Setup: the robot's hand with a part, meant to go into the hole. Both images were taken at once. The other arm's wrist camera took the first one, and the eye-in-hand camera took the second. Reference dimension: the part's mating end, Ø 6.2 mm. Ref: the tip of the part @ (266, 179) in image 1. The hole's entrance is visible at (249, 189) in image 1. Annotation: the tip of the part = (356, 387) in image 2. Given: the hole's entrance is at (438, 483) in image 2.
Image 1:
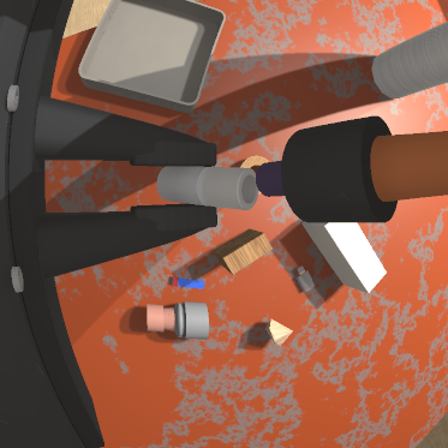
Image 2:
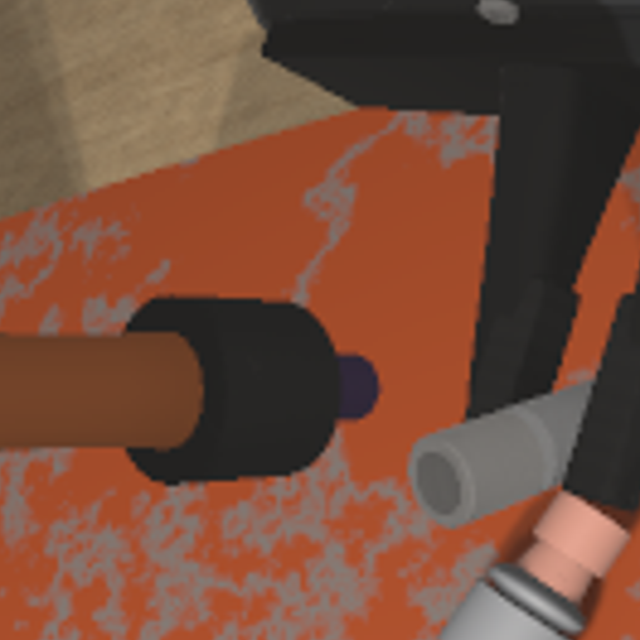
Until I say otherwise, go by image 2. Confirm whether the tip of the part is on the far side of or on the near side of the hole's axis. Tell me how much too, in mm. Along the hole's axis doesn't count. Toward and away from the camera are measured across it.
9 mm to the near side

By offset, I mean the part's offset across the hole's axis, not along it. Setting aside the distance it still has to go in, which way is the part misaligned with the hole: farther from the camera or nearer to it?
Nearer

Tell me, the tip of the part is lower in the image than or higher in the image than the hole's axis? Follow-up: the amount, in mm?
12 mm higher

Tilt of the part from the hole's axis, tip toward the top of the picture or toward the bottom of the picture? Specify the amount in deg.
10° down

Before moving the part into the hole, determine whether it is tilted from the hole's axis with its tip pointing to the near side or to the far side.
far side
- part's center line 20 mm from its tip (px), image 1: (369, 170)
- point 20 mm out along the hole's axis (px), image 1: (328, 194)
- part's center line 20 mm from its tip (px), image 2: (186, 389)
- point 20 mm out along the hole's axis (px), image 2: (282, 540)
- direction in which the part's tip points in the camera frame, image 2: [0.64, 0.01, 0.77]
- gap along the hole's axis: 12 mm
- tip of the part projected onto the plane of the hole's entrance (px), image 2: (454, 358)
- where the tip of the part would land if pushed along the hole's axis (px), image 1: (213, 177)
